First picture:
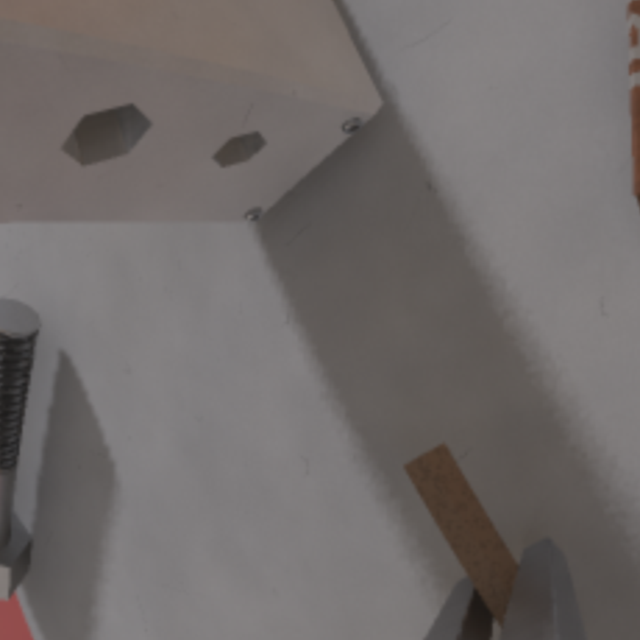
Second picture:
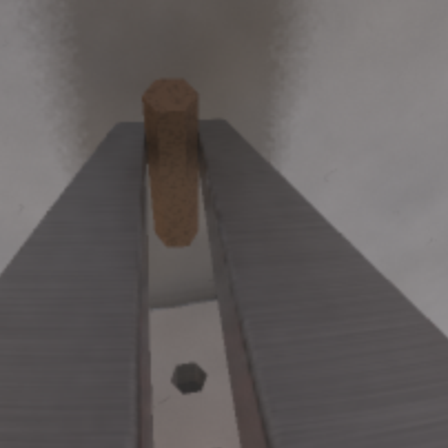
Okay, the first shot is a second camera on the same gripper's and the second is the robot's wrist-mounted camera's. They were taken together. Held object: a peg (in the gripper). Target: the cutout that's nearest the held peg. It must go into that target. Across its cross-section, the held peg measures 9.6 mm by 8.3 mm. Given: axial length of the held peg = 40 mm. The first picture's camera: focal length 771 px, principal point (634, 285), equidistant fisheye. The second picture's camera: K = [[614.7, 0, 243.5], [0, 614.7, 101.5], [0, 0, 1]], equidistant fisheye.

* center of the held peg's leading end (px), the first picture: (423, 455)
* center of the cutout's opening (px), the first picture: (239, 149)
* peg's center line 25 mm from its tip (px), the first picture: (498, 579)
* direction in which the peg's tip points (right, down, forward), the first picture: [-0.51, -0.85, 0.09]
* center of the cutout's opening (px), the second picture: (188, 378)
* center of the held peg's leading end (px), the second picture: (176, 231)
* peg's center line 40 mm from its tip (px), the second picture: (169, 94)
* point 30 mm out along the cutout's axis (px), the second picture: (187, 335)
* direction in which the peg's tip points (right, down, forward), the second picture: [-0.05, 0.74, 0.67]
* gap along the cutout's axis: 62.6 mm
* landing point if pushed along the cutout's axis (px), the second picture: (181, 349)
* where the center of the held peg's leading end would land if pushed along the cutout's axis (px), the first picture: (276, 153)
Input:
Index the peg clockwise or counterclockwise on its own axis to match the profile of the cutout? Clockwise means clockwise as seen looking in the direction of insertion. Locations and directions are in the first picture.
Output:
counterclockwise
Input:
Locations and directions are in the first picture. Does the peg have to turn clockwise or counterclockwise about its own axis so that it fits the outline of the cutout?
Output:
counterclockwise
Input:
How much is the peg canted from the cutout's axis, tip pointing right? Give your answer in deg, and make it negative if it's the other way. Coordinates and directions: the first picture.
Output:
-0.8
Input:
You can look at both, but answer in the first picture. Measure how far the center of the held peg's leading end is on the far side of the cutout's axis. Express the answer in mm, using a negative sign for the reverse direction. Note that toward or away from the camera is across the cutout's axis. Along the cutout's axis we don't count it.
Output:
7.8
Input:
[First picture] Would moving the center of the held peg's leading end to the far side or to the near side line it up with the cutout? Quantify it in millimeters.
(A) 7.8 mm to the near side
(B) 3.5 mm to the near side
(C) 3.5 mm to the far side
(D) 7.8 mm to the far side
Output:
A
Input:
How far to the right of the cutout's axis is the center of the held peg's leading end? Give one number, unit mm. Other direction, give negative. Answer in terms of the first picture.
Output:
6.1
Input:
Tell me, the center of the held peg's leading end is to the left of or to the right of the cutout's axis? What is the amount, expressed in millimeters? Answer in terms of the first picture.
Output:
right, 6.1 mm
